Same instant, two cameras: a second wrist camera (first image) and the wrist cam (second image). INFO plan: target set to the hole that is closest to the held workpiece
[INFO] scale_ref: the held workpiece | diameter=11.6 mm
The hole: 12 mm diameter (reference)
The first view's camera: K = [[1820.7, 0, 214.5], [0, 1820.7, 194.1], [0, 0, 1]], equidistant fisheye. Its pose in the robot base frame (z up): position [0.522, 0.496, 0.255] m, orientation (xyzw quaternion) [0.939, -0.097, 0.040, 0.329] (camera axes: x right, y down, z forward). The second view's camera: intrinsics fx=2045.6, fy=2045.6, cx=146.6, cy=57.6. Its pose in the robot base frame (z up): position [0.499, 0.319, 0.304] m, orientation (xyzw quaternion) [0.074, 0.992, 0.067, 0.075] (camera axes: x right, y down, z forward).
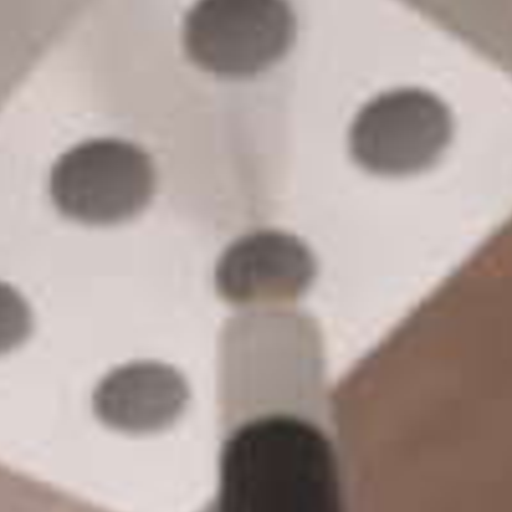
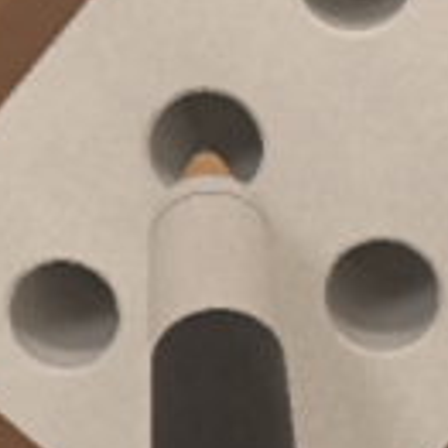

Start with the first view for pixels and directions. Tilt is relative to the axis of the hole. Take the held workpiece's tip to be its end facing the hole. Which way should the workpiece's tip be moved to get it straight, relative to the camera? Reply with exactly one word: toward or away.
toward

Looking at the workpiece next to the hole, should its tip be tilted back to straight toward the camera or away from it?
Its tip should be tilted back toward the camera.

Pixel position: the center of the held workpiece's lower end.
(266,275)

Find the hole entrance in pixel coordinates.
(266,273)

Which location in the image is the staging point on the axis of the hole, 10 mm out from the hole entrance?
(280,330)

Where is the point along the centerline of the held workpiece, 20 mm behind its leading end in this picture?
(271,356)

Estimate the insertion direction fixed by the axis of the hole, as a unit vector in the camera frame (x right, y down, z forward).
[-0.14, -0.61, 0.78]

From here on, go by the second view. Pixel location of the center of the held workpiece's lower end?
(205,149)

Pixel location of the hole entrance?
(205,149)

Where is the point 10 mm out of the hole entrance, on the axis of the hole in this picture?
(193,168)

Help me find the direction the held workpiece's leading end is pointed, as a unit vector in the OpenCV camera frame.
[0.00, -0.39, 0.92]

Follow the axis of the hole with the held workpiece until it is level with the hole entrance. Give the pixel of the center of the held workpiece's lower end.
(205,148)

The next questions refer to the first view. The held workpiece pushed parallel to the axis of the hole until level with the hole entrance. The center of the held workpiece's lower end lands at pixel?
(266,273)

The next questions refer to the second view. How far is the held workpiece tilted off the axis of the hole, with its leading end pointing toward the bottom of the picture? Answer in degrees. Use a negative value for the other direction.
-15

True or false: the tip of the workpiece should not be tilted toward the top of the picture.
True
